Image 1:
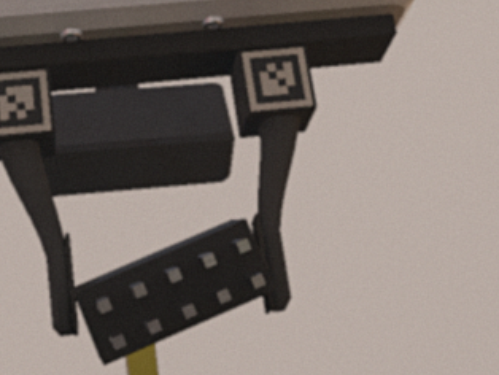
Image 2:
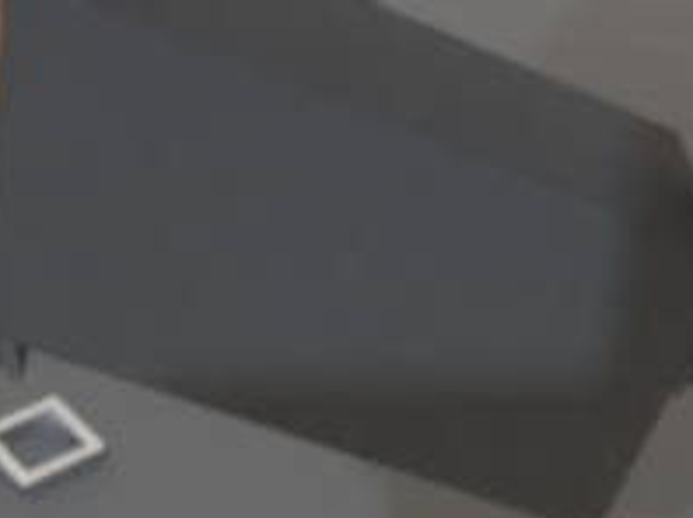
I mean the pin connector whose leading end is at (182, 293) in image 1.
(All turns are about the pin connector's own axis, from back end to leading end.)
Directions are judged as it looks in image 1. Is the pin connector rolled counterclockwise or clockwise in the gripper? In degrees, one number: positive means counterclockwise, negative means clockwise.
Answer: 17
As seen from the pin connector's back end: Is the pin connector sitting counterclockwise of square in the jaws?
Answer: No
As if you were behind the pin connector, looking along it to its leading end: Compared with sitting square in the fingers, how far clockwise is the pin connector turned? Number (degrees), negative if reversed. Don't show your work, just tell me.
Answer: 17
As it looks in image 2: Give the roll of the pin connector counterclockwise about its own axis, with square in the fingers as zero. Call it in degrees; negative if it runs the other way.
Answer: -17
